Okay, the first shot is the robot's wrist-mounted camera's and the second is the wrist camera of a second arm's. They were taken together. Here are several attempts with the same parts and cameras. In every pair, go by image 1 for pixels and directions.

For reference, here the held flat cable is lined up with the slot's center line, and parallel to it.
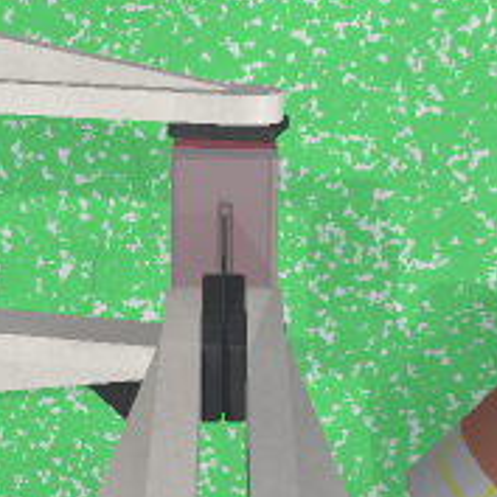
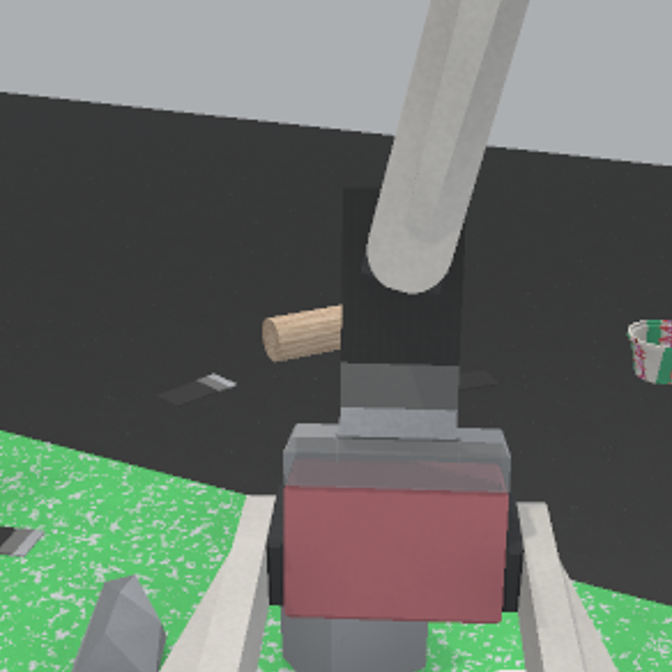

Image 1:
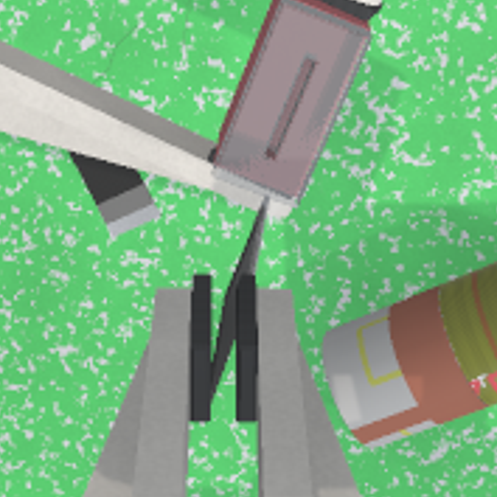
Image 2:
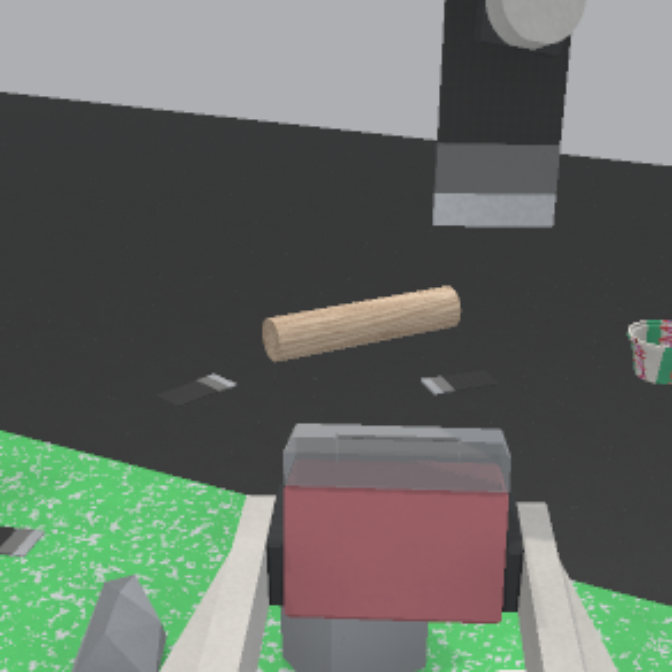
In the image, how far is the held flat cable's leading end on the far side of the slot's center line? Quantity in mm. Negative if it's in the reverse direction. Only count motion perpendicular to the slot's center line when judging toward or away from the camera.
10.8

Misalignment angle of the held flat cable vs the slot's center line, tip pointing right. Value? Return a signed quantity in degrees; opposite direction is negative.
7
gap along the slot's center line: 28.3 mm

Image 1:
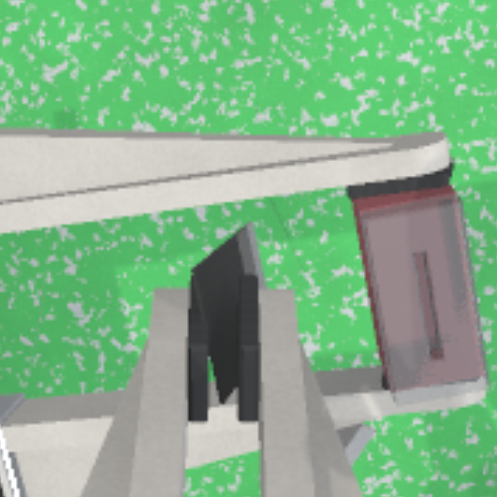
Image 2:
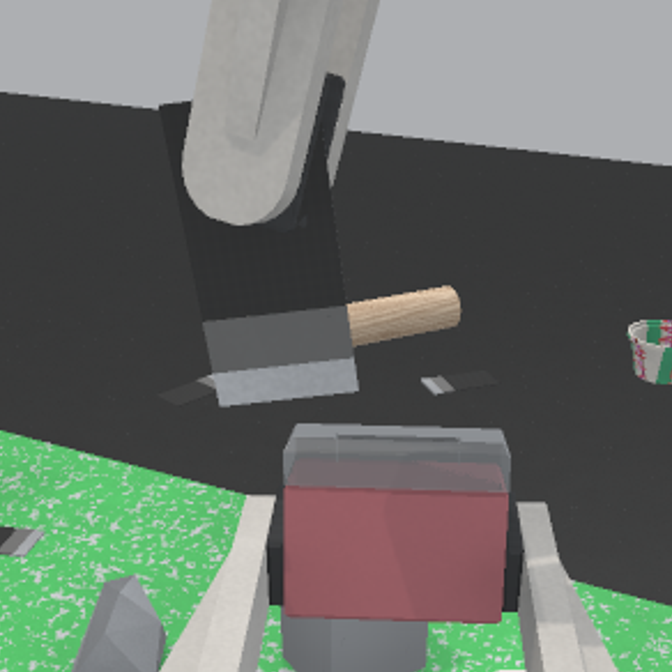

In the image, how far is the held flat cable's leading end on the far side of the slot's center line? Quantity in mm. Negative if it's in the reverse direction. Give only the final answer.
-14.4

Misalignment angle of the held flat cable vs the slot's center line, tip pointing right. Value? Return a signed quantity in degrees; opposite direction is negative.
10
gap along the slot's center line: 10.1 mm
